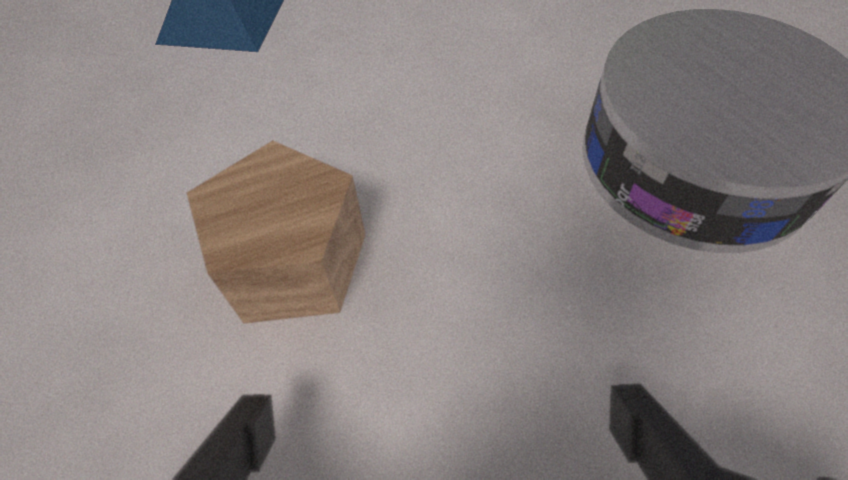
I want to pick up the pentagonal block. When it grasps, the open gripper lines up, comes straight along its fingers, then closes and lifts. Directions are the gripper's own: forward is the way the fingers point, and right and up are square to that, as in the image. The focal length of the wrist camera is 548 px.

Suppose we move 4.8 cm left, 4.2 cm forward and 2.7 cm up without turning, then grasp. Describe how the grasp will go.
It's held firmly, and lifts cleanly.

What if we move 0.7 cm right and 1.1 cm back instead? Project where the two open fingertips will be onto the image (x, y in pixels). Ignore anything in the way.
(292, 440) and (657, 431)

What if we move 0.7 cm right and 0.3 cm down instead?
(301, 427) and (635, 418)
